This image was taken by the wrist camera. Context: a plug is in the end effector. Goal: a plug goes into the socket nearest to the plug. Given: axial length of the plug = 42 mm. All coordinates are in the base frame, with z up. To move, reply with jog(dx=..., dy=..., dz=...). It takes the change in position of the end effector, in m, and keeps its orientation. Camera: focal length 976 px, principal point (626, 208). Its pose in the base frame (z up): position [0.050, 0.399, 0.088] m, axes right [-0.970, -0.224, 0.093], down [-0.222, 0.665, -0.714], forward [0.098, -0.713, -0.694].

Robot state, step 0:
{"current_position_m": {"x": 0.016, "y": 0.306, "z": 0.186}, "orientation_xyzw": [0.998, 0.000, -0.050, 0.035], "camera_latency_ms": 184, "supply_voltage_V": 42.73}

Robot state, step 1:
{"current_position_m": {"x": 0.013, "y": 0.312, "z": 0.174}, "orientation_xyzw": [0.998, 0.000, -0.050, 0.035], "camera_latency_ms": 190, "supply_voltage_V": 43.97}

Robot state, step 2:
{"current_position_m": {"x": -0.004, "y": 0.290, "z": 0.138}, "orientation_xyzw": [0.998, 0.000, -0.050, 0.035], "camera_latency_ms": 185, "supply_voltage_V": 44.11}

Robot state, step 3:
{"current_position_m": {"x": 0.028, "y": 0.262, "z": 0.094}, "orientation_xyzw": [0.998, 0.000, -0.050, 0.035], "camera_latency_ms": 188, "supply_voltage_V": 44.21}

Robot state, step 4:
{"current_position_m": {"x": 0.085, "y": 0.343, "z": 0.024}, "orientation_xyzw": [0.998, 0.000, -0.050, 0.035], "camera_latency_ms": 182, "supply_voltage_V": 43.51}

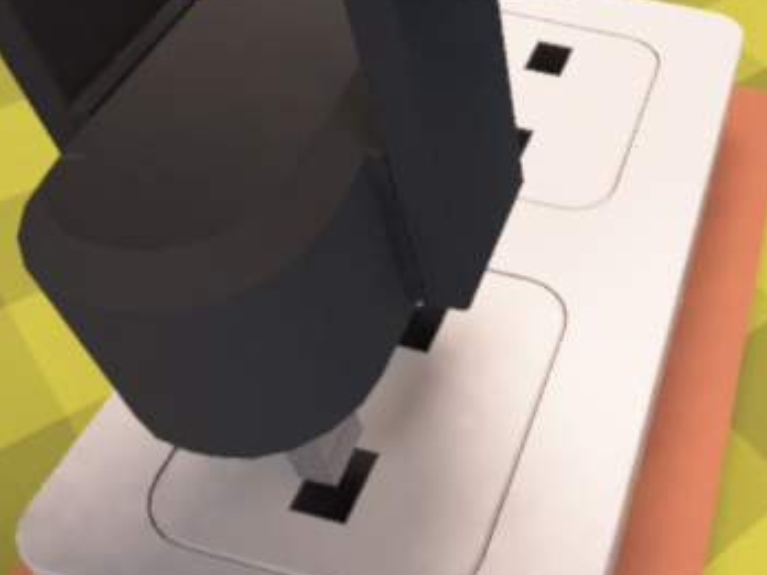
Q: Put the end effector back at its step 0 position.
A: jog(dx=-0.069, dy=-0.037, dz=0.162)
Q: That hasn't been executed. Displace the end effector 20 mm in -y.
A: jog(dx=0.000, dy=-0.020, dz=0.000)
